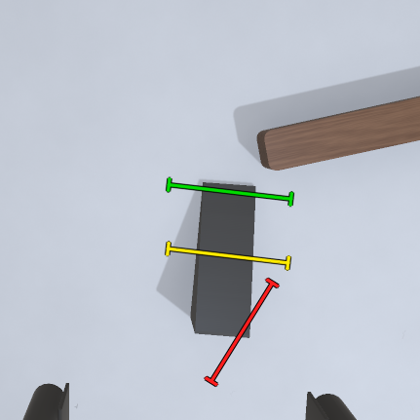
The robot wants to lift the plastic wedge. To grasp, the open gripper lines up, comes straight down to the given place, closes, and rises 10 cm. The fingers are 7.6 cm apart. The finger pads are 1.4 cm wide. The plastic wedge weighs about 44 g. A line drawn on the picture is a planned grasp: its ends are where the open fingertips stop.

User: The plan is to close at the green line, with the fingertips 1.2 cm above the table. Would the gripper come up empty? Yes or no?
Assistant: Yes
